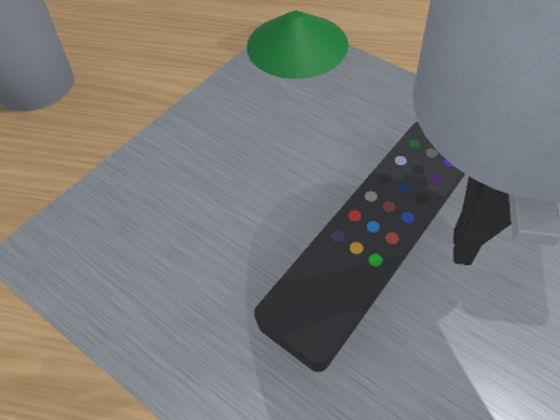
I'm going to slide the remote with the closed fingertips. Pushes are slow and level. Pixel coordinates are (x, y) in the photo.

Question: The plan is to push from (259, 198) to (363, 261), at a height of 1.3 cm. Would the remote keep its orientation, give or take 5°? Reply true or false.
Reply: false

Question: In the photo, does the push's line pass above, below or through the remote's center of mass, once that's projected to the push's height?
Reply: Below it

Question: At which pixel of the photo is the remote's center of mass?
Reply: (375, 229)

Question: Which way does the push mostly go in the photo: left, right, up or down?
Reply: right
